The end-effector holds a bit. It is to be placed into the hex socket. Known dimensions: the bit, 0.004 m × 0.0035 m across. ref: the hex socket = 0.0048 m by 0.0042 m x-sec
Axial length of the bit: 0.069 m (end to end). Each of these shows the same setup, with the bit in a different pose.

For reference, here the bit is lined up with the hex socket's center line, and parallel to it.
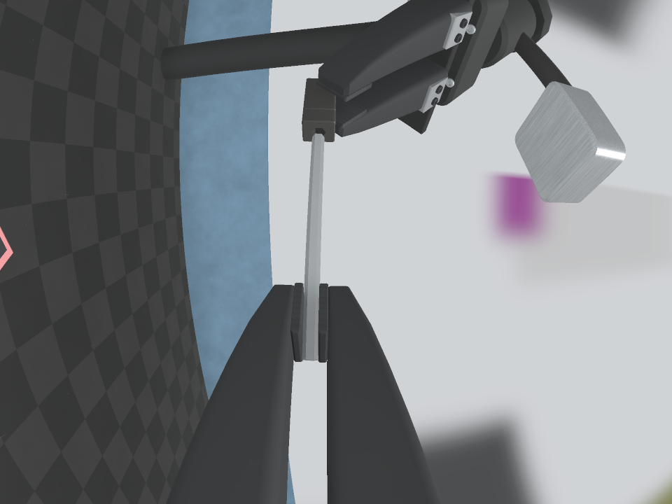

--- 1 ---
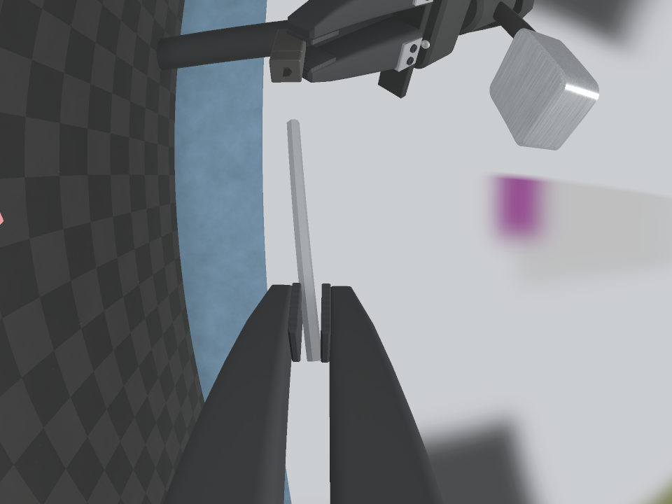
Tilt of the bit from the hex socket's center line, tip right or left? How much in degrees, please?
left, 8.7 degrees
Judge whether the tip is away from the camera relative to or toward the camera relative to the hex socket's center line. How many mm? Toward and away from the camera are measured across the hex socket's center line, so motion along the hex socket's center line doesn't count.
away, 2 mm
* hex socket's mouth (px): (285, 71)
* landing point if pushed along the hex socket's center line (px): (299, 77)

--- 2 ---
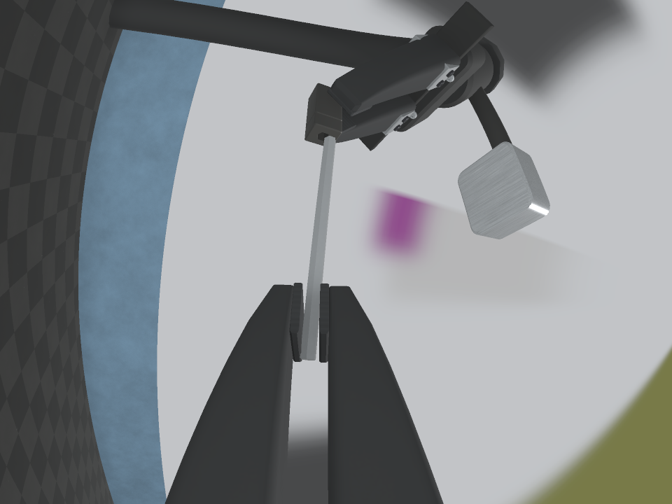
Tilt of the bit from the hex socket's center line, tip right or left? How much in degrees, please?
right, 3.5 degrees
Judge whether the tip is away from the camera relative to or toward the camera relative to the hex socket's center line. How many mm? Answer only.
toward, 8 mm
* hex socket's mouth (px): (322, 136)
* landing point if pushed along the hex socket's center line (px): (330, 121)
